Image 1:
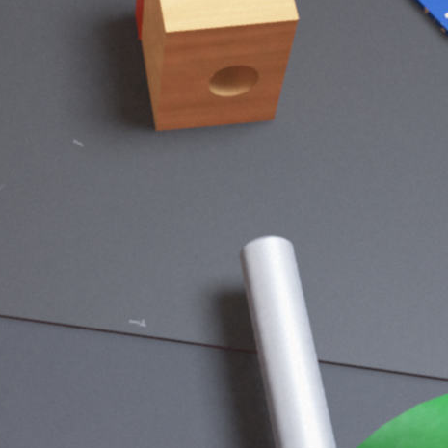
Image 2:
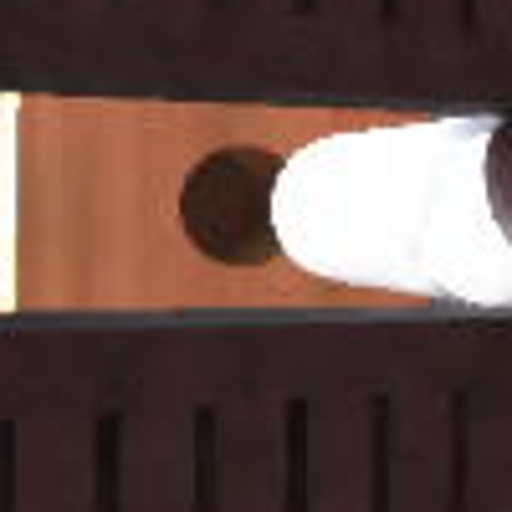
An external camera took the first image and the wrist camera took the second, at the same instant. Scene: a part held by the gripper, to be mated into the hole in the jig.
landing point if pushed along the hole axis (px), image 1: [232, 85]
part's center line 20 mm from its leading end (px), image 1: [282, 334]
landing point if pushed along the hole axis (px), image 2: [263, 206]
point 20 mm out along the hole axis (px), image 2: [277, 206]
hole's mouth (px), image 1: [233, 80]
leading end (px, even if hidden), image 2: [345, 208]
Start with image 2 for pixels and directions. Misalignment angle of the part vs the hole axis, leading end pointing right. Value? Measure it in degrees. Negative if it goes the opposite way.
0.0
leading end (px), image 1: [264, 246]
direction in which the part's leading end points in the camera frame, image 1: [-0.07, -0.87, 0.48]
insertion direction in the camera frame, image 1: [-0.07, -0.87, 0.48]
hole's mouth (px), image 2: [243, 206]
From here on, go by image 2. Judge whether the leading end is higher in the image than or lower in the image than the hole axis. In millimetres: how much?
0.1 mm lower
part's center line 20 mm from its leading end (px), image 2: [399, 209]
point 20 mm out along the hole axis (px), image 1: [248, 156]
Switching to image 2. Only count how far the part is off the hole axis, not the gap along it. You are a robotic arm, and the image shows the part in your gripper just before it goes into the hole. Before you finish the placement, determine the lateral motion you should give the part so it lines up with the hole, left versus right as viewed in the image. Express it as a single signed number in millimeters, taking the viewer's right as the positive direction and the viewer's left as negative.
-1.8 mm
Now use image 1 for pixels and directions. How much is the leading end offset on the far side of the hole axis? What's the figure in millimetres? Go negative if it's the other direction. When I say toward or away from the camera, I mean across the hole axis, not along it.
1.7
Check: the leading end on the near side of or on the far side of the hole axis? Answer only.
far side
